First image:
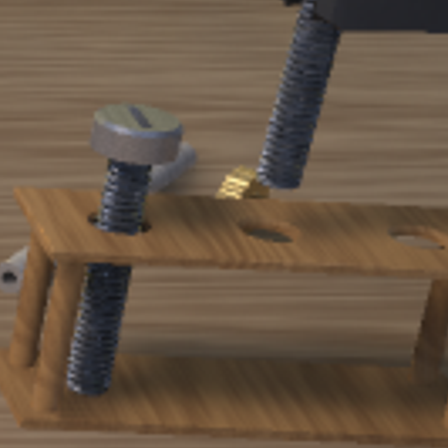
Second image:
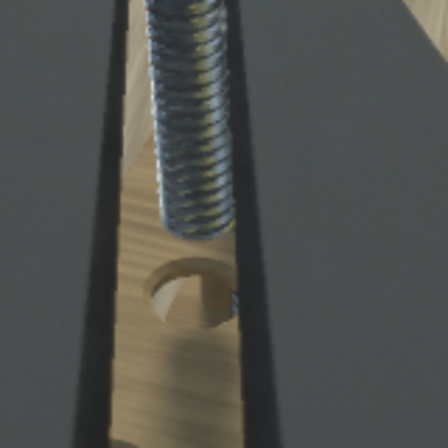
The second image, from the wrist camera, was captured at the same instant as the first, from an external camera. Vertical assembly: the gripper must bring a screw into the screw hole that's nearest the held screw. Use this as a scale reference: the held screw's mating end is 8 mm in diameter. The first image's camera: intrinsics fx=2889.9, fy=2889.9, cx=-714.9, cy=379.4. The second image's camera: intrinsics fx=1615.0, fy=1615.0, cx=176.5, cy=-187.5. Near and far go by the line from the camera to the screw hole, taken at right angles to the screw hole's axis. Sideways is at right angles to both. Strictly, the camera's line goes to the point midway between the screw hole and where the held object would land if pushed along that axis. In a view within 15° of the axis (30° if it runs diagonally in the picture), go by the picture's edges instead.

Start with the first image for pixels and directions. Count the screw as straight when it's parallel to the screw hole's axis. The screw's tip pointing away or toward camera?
away
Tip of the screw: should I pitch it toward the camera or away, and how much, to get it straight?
Toward, 3°
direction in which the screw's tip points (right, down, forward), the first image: [-0.07, 0.87, 0.49]
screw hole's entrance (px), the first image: x=269, y=229
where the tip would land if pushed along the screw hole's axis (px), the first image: x=266, y=229
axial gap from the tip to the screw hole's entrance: 9 mm
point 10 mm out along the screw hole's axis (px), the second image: x=196, y=213
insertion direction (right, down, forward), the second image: [0.00, 0.91, 0.41]
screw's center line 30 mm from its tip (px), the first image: x=319, y=23
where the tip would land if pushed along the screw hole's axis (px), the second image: x=199, y=290
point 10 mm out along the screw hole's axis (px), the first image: x=281, y=177
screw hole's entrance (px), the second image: x=196, y=292
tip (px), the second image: x=199, y=219
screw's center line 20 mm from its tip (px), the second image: x=189, y=51
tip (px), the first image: x=277, y=182
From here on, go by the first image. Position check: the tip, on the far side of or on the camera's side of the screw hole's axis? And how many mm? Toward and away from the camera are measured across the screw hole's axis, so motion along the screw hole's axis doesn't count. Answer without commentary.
0 mm
